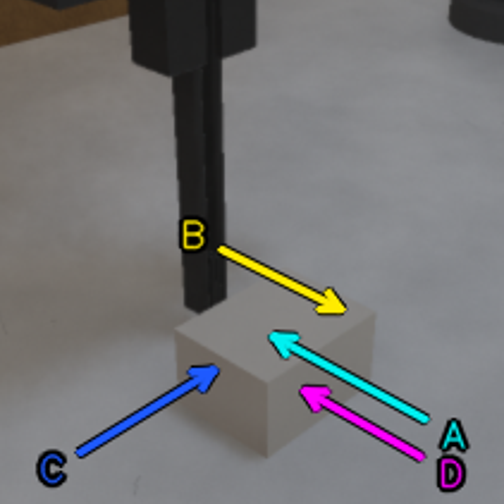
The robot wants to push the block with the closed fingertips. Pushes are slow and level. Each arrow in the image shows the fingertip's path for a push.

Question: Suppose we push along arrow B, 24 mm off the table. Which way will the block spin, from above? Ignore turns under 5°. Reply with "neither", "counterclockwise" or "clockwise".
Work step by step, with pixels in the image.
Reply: The push goes from (221, 249) to (341, 309).
In the image, it goes mostly right.
The center of mass is at (276, 357). Projected to the push's height, it's at (276, 331).
The push's line passes above the center of mass.
Pushing right, above the center of mass, turns it clockwise.
Answer: clockwise
